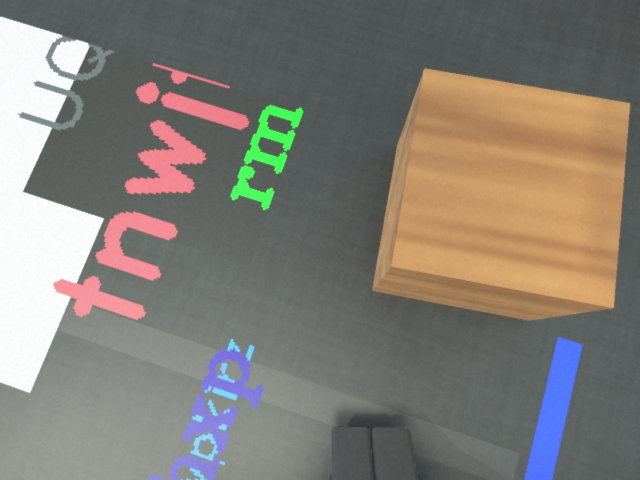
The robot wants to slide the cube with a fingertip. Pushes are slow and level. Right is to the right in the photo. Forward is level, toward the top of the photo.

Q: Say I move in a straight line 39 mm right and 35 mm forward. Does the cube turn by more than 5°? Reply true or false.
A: true

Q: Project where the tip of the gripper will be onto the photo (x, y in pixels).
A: (533, 284)
